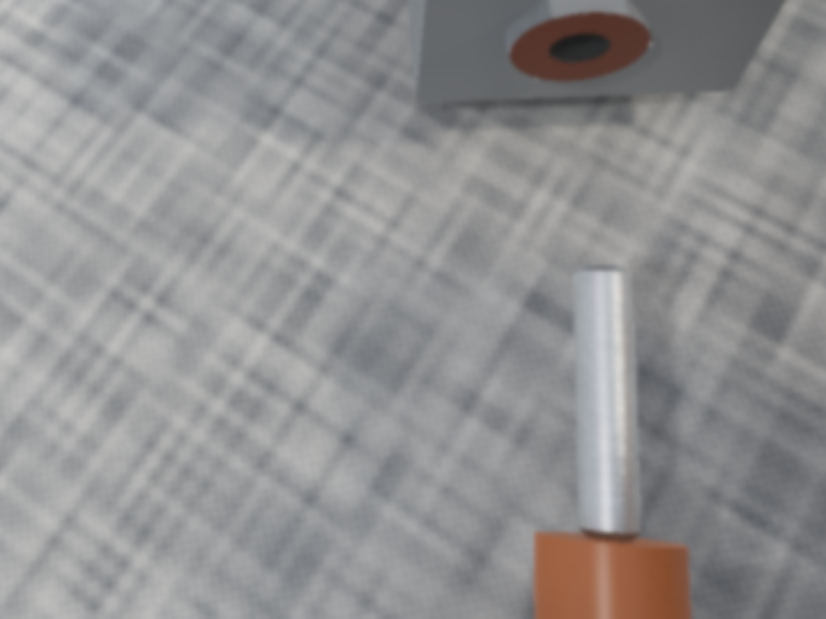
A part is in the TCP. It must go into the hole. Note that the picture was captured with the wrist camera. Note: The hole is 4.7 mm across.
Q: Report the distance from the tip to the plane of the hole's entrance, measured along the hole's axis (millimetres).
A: 18 mm
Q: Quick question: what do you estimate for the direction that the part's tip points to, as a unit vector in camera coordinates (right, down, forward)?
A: [0.07, -0.95, 0.29]
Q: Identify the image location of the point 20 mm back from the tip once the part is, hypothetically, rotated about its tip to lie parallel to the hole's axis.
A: (650, 572)
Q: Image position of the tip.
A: (602, 267)
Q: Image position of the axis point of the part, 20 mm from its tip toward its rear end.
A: (610, 571)
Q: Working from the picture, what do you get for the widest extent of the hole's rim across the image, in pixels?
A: 62 px
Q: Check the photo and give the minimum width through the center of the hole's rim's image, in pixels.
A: 29 px
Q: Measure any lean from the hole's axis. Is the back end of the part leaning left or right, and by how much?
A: Left, 7°
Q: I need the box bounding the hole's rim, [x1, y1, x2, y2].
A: [548, 32, 610, 62]
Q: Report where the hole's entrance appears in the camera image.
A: (579, 48)
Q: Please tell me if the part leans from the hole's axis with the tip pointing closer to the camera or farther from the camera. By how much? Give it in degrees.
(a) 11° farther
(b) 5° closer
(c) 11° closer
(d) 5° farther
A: c
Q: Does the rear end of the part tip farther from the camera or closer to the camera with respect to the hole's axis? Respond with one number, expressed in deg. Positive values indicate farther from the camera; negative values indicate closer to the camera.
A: +11
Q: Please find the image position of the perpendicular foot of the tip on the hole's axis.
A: (614, 266)
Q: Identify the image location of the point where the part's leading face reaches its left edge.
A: (582, 266)
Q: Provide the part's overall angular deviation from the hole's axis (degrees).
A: 13°
